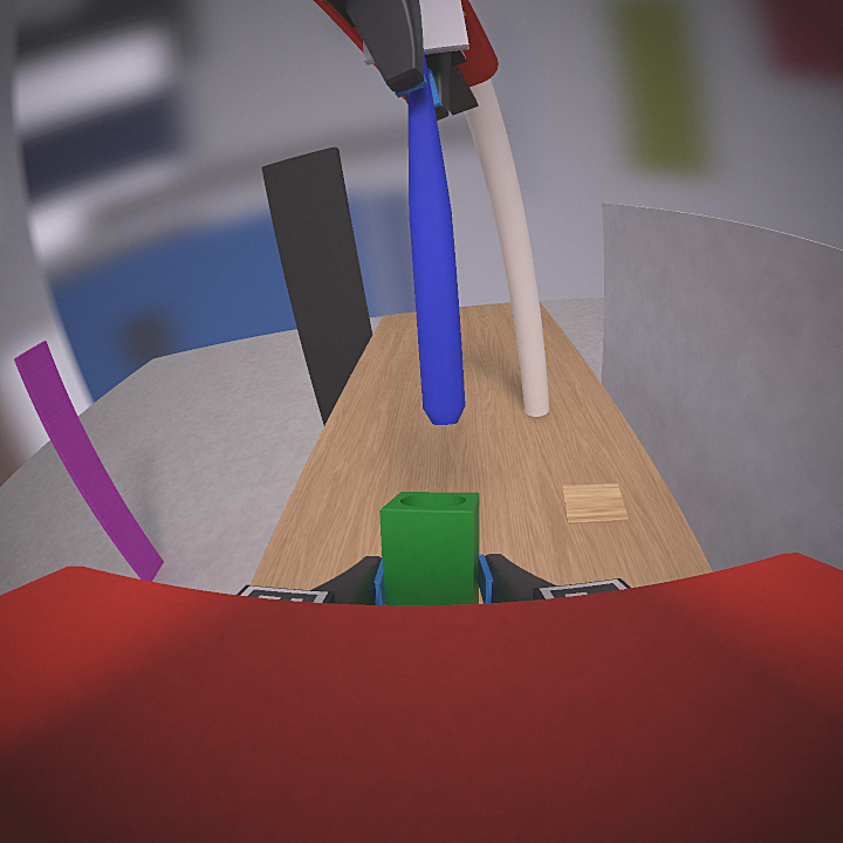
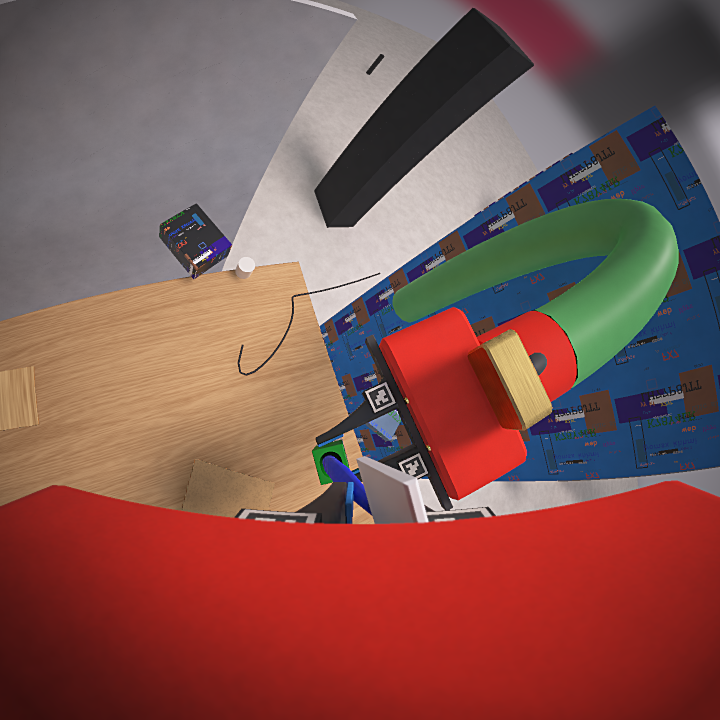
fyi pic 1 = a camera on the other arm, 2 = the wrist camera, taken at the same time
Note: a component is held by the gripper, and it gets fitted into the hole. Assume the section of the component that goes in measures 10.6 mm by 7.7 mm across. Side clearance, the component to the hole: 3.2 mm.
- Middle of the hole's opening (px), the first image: (433, 500)
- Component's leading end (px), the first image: (445, 422)
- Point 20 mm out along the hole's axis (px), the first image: (431, 422)
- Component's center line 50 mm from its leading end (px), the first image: (431, 223)
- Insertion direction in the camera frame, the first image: [0.03, 1.00, 0.05]
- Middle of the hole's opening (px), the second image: (331, 464)
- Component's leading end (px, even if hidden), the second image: (329, 463)
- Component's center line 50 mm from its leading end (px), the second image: (343, 477)
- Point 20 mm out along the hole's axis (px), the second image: (330, 469)
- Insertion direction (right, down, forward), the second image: [-0.06, 0.15, 0.99]
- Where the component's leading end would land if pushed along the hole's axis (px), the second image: (330, 459)
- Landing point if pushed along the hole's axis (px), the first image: (446, 500)
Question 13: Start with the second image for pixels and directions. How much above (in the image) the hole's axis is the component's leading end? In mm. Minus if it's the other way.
3
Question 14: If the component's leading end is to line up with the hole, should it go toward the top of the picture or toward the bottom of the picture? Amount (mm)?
Down, 3 mm
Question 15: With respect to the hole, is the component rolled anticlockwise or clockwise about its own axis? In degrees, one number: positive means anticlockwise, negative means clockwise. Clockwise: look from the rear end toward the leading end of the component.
0.9
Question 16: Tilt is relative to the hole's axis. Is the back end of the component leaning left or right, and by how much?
Right, 8.3°
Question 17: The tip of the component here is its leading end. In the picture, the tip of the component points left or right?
left
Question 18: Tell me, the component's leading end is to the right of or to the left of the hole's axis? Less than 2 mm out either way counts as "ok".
ok
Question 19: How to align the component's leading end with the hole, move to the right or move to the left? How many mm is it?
Right, 1 mm
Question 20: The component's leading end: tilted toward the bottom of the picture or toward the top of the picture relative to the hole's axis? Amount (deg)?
Down, 1.3°
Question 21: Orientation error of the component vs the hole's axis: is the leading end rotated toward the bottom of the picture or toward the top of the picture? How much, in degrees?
Down, 1.3°
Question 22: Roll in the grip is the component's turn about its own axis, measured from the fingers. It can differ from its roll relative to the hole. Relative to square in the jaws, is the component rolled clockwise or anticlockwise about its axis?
Anticlockwise
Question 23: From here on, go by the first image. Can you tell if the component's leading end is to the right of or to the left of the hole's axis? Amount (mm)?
Right, 3 mm
